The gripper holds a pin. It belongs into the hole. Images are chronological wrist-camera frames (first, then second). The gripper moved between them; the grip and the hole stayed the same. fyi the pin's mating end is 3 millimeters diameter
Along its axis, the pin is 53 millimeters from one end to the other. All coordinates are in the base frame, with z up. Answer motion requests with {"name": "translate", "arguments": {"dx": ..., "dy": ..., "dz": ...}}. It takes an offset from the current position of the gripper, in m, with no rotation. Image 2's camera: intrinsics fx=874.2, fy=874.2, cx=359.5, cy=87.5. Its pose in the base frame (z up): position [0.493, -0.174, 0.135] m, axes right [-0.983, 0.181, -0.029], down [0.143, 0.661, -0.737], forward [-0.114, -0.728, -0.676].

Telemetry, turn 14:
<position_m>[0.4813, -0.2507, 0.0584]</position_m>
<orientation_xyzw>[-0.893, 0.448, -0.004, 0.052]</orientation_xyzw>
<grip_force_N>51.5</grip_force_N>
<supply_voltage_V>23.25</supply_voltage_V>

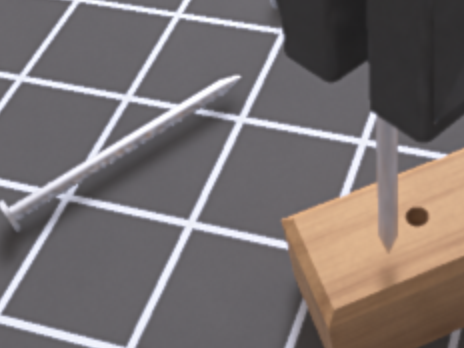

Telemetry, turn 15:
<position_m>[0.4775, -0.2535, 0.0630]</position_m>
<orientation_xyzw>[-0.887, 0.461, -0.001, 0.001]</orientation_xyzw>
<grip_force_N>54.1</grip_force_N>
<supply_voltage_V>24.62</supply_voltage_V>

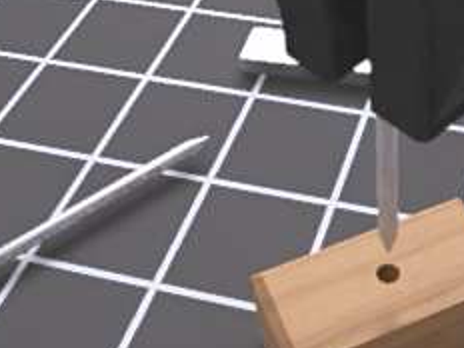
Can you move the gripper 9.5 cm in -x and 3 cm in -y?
{"name": "translate", "arguments": {"dx": -0.0950, "dy": -0.0300, "dz": 0.0000}}

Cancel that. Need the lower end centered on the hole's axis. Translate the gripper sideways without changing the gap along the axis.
{"name": "translate", "arguments": {"dx": 0.0000, "dy": -0.0002, "dz": 0.0000}}

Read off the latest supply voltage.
24.62 V

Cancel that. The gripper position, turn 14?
[0.4813, -0.2507, 0.0584]
